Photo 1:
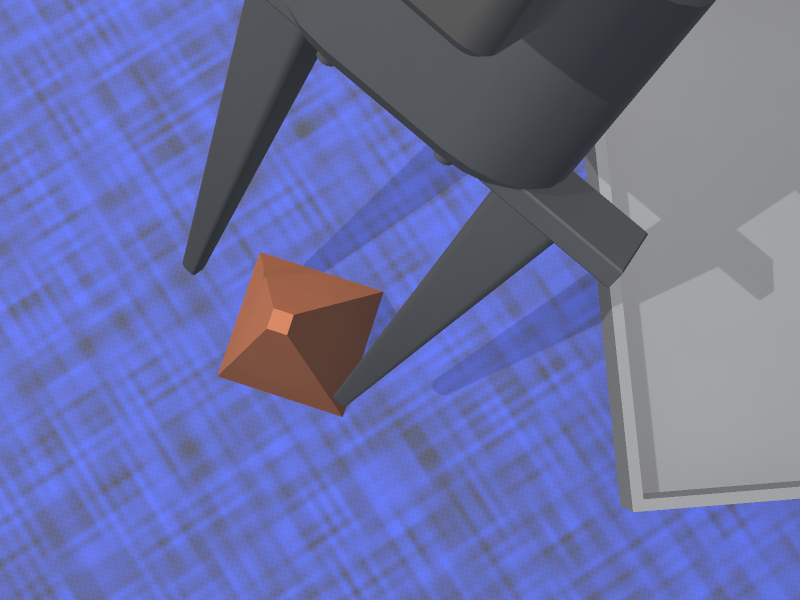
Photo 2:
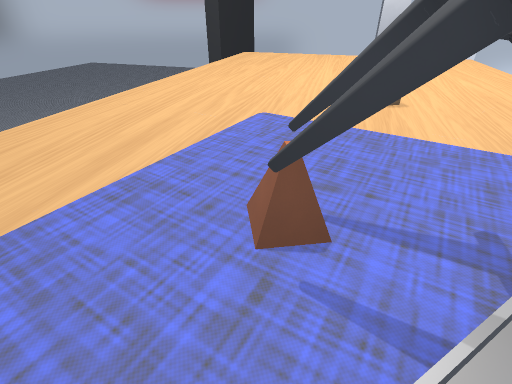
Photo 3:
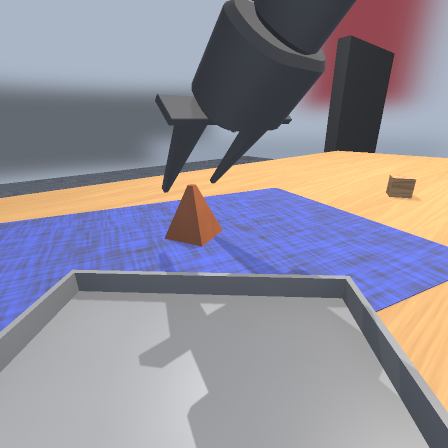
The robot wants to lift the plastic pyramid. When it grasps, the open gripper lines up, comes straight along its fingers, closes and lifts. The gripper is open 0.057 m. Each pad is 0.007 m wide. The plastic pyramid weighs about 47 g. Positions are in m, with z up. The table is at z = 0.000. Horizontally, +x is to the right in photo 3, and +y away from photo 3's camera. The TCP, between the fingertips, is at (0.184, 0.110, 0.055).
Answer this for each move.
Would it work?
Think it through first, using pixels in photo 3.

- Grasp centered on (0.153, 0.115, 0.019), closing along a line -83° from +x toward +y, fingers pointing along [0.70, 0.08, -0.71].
Open fingertips: (168, 208) and (163, 224)
Their height above the table: 0.019 m
Way in: clear.
Between the pads: nothing. They close 0.007 m short of it.
Answer: No
